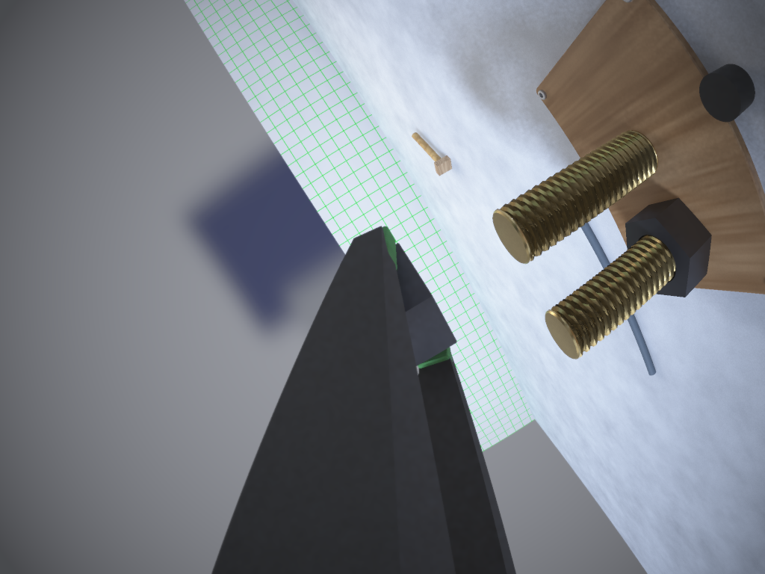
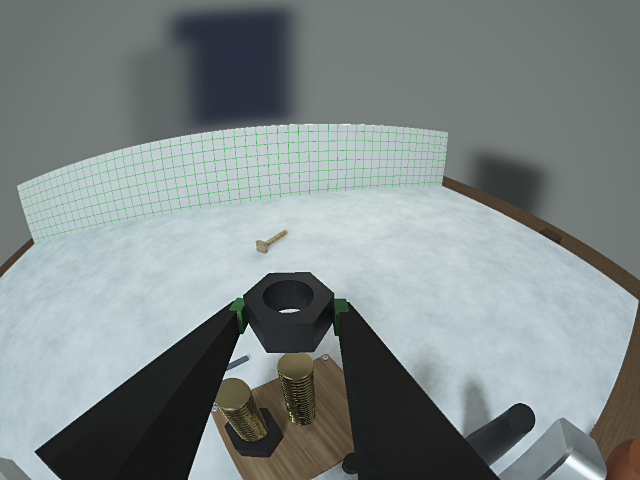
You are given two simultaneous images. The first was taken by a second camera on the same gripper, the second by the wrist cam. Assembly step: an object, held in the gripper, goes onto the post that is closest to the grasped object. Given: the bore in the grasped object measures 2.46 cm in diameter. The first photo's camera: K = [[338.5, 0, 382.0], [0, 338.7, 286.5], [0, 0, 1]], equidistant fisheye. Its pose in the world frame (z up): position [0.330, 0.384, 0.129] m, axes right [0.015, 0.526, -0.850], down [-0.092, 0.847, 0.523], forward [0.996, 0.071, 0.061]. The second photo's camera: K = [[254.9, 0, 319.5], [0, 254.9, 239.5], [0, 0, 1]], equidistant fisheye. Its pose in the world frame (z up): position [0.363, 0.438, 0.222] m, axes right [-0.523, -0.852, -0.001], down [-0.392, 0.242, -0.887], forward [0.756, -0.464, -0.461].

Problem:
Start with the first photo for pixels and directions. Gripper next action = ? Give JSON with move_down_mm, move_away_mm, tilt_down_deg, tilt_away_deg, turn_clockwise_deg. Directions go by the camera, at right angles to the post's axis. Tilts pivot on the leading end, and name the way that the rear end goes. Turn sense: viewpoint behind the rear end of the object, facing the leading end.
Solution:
{"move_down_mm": -0.1, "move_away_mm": 0.1, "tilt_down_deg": 1, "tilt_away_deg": 0, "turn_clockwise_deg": 0}
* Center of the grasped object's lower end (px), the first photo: (426, 290)
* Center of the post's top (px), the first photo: (509, 238)
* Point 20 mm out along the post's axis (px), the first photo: (465, 266)
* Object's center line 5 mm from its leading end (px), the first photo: (414, 297)
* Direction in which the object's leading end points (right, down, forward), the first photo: [0.86, -0.51, -0.06]
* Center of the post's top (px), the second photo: (295, 364)
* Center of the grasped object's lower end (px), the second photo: (290, 324)
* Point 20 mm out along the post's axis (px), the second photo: (293, 344)
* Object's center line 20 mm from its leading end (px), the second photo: (288, 295)
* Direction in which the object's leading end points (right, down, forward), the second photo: [-0.01, 0.89, 0.45]
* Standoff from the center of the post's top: 37.0 mm
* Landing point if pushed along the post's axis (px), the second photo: (295, 364)
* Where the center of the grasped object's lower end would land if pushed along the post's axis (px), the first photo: (509, 238)
